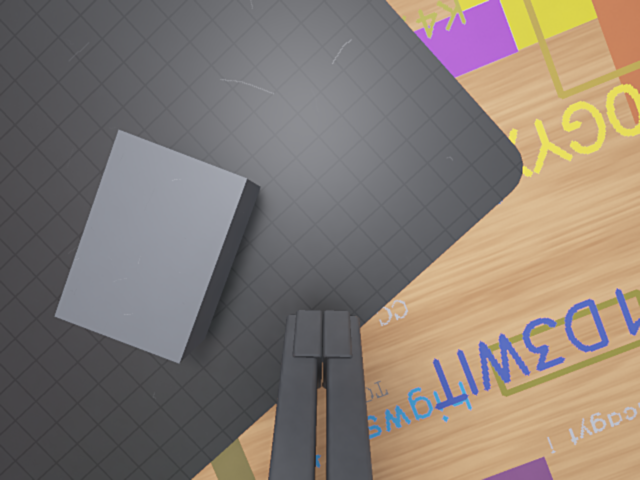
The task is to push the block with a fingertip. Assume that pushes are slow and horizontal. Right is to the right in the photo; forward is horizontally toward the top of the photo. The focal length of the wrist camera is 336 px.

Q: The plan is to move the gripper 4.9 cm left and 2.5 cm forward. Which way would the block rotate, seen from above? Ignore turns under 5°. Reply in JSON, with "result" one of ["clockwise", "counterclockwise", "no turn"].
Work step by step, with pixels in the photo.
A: The push goes from (322, 328) to (194, 262).
In the photo, it goes mostly left.
The center of mass is at (166, 246).
The push's line passes through the center of mass.
Pushing left, through the center of mass, slides it with almost no turn.
Answer: {"result": "no turn"}

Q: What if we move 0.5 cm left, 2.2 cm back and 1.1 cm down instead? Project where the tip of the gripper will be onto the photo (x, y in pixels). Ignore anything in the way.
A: (311, 373)
